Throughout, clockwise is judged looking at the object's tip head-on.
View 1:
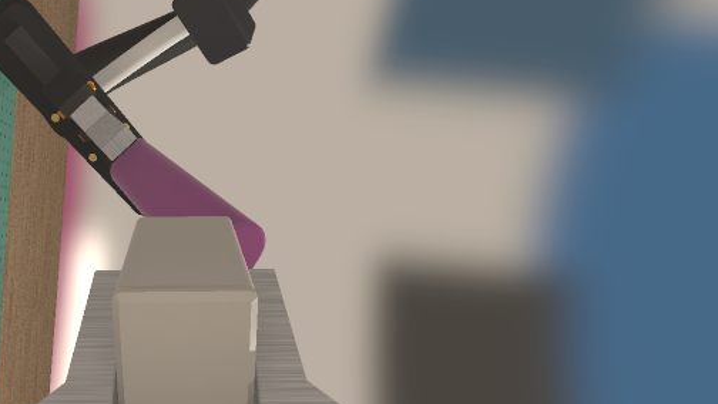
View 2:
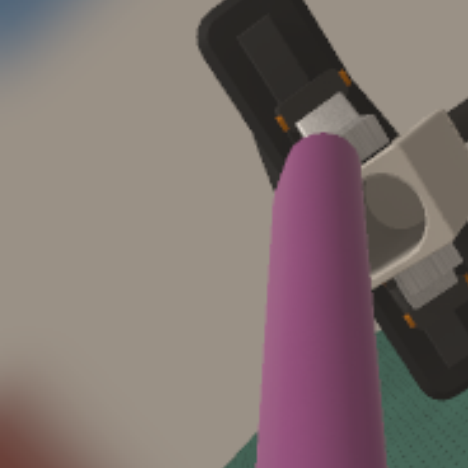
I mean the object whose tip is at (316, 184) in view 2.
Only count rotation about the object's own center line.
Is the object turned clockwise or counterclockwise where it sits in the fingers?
Counterclockwise
